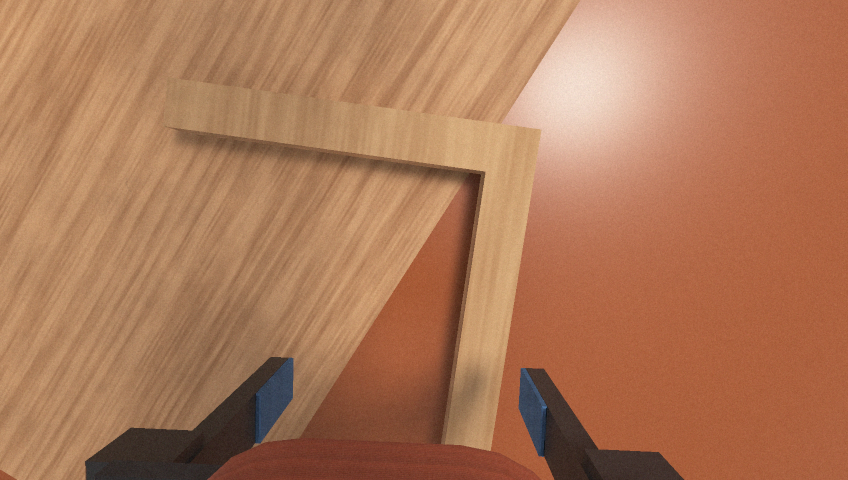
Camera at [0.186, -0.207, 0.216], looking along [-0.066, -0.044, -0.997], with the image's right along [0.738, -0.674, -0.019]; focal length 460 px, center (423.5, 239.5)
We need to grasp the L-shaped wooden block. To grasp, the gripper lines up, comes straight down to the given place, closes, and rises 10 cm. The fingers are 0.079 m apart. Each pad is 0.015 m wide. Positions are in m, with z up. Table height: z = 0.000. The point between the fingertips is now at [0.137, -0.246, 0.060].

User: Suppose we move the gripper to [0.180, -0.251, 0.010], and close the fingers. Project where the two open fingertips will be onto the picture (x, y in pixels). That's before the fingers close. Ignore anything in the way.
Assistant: [401, 283] and [577, 290]

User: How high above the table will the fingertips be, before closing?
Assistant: 0.010 m

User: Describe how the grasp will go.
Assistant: It's held firmly, and lifts cleanly.
